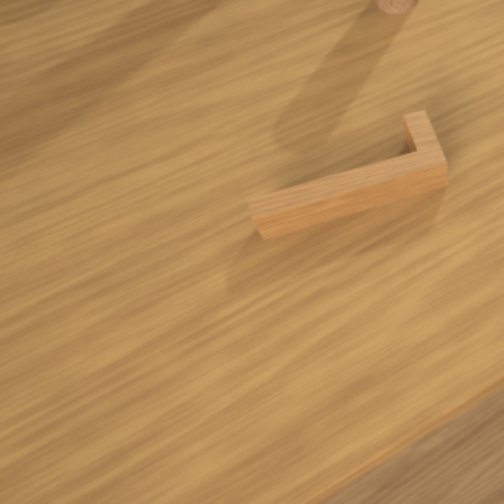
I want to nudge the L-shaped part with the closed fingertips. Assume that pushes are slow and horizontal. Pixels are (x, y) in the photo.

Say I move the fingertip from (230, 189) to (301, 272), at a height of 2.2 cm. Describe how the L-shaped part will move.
It slides, and turns counterclockwise by about 35° (seen from above).
